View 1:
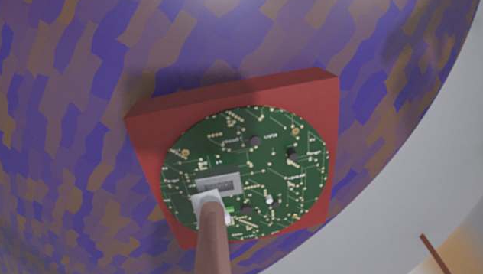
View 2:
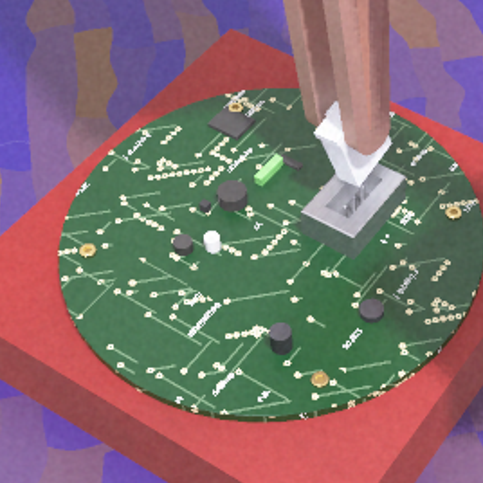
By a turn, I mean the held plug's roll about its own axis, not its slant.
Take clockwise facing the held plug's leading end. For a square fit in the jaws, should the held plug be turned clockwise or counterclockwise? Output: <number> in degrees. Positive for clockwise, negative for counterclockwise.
-8
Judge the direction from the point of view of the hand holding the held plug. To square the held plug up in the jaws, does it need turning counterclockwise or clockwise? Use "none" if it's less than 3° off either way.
clockwise
